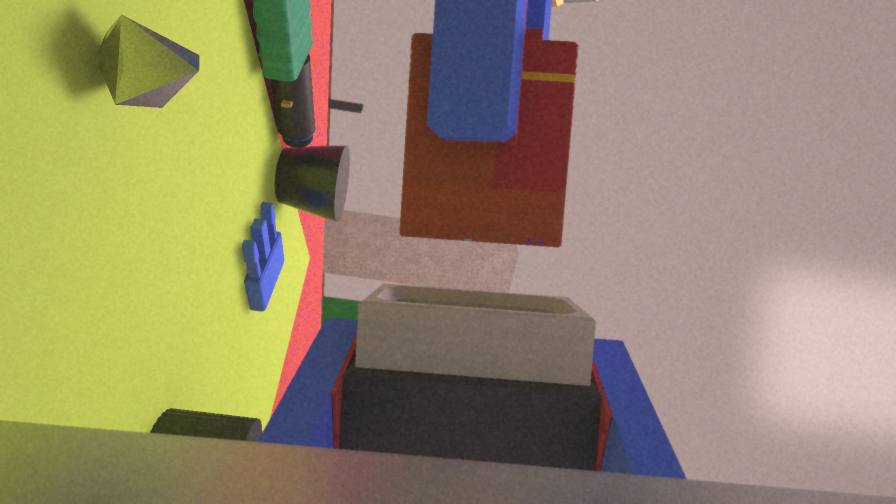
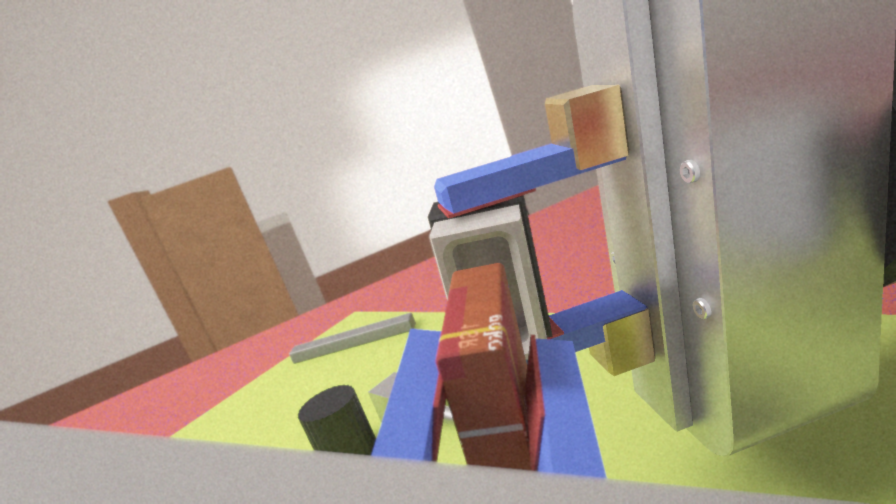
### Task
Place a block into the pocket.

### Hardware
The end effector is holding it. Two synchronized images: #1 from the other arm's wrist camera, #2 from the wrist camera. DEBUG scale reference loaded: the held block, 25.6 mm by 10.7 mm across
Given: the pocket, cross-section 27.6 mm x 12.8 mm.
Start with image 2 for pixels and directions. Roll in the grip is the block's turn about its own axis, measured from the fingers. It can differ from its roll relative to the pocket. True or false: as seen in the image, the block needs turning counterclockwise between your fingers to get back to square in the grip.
False
